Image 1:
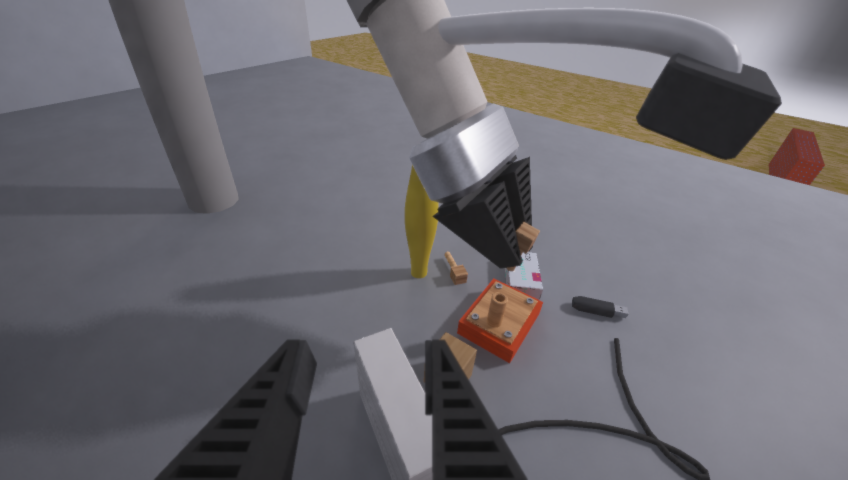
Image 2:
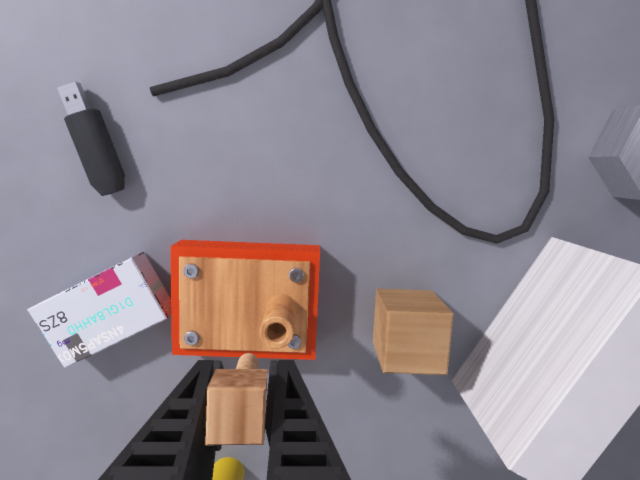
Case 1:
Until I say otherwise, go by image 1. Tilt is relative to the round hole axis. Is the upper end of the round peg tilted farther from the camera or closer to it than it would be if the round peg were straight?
closer

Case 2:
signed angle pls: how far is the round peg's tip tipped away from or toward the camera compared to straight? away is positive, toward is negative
+6°

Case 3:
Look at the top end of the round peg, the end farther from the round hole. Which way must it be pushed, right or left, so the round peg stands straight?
Left

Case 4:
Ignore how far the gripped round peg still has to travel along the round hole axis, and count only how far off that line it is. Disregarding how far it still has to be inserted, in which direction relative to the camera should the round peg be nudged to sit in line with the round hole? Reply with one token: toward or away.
toward

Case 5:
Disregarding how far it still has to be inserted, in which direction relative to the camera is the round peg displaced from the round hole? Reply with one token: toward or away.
away

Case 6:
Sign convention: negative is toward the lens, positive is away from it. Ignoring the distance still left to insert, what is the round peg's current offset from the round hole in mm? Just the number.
6

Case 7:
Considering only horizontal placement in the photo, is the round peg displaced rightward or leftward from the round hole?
It's displaced rightward.
